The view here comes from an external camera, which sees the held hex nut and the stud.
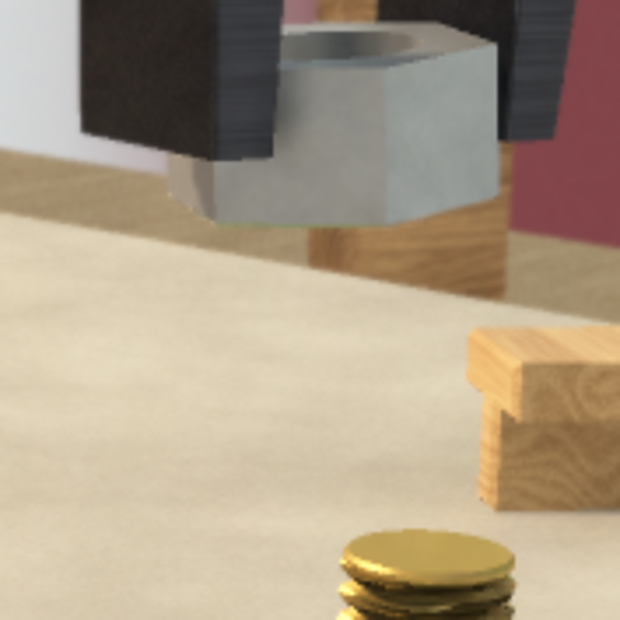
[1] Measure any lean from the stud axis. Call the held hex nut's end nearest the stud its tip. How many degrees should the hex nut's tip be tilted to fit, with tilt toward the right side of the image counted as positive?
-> -4°
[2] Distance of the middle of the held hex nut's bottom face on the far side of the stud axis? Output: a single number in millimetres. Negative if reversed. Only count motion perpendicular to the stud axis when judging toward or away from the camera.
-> +1.0
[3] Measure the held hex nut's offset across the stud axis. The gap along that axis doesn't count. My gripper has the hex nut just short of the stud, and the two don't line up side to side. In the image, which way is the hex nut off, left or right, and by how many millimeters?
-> Left, 7.5 mm
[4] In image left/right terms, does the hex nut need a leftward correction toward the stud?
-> No
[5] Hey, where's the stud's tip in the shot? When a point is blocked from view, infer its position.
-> (429, 550)
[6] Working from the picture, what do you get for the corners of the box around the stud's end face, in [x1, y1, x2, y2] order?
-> [342, 528, 515, 574]
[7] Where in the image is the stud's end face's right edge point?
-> (515, 555)
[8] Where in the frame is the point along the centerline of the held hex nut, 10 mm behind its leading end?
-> (326, 48)
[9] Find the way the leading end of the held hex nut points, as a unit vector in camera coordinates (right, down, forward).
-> [0.06, 0.97, 0.24]
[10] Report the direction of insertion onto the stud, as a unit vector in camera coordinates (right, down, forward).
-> [-0.01, 0.98, 0.22]
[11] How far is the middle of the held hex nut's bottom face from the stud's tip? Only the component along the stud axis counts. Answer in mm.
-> 23.6 mm
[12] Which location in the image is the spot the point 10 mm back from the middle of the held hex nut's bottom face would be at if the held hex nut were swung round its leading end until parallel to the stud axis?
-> (336, 47)
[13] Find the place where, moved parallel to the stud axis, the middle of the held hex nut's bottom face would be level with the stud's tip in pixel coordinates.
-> (317, 541)
